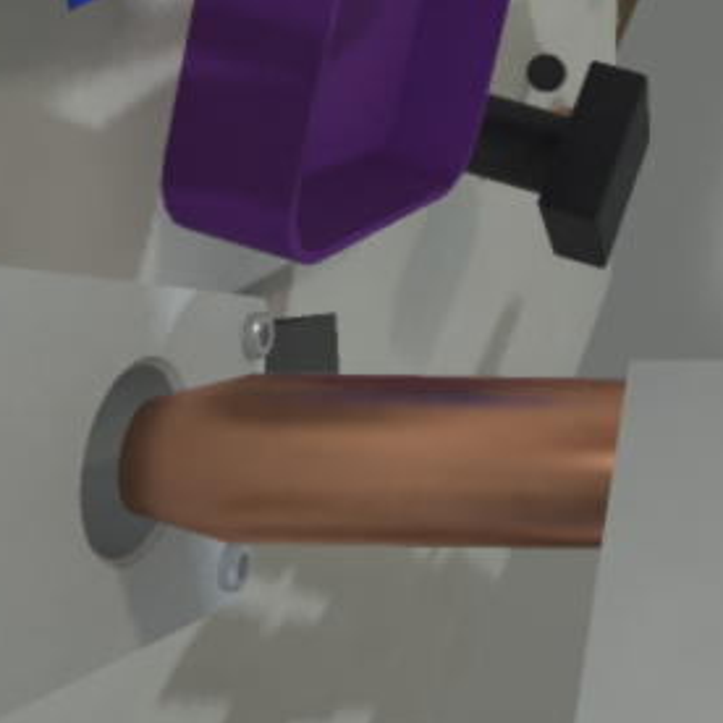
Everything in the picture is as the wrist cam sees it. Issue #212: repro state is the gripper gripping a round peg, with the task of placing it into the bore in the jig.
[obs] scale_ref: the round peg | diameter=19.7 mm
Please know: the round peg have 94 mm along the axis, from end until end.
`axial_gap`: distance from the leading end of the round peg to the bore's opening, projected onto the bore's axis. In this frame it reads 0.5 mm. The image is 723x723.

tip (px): (146, 455)
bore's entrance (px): (141, 459)
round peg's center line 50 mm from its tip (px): (566, 461)
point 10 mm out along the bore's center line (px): (224, 460)
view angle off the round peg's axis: 65.2 degrees
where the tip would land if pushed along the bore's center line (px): (143, 455)

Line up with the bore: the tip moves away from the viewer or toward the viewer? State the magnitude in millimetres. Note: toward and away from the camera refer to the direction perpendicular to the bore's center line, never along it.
toward, 0.3 mm

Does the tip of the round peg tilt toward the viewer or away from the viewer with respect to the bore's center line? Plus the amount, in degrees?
toward, 2.7 degrees
